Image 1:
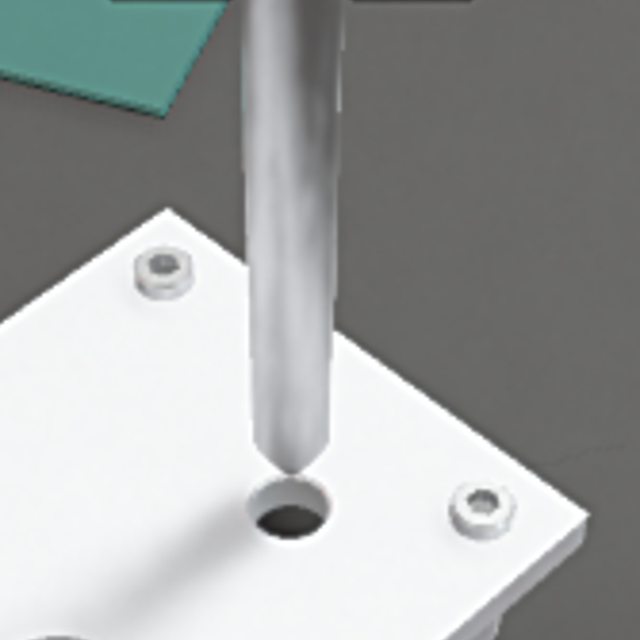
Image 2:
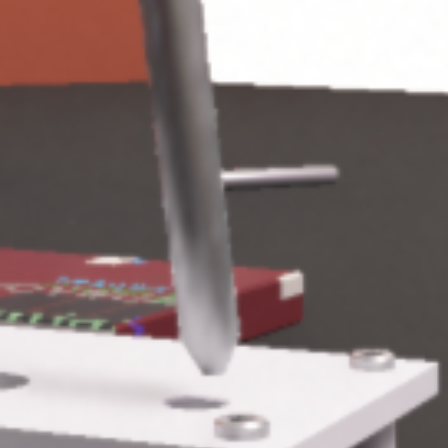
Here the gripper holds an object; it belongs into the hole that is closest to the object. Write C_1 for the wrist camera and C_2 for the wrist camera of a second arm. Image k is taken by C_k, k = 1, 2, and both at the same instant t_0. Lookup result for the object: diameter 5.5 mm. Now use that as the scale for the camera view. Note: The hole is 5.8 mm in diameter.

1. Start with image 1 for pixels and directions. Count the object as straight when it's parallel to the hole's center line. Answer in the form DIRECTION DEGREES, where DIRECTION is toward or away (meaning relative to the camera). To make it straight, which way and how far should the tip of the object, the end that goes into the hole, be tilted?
toward 6
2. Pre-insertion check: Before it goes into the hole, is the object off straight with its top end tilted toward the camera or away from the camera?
Its top end is tilted 6° toward the camera.
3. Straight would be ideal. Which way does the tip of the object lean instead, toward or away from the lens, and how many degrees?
Away from the lens, 6°
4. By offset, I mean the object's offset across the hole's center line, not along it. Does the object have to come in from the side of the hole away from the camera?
Yes
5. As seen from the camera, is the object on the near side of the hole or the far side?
far
